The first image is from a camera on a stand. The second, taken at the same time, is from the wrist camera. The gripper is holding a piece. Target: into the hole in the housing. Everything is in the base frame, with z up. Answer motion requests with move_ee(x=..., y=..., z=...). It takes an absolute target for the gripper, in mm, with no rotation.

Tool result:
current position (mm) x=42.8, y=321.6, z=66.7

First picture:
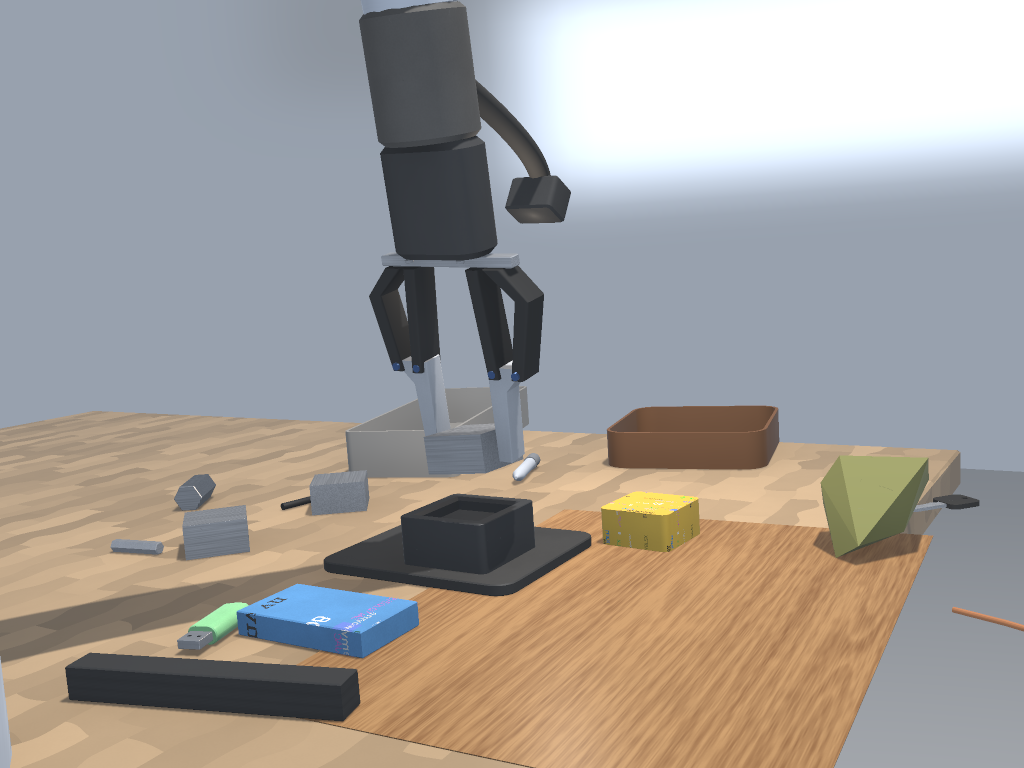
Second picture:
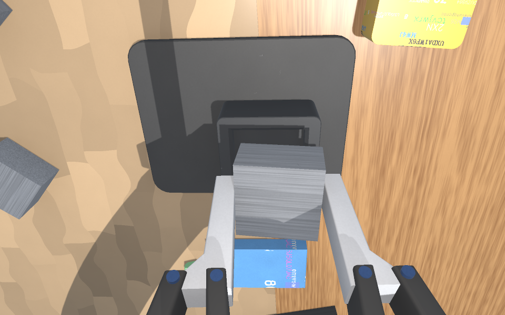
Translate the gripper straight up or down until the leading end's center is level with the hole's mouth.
move_ee(x=42.8, y=321.6, z=42.8)
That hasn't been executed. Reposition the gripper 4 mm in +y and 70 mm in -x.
move_ee(x=-27.2, y=325.6, z=66.7)
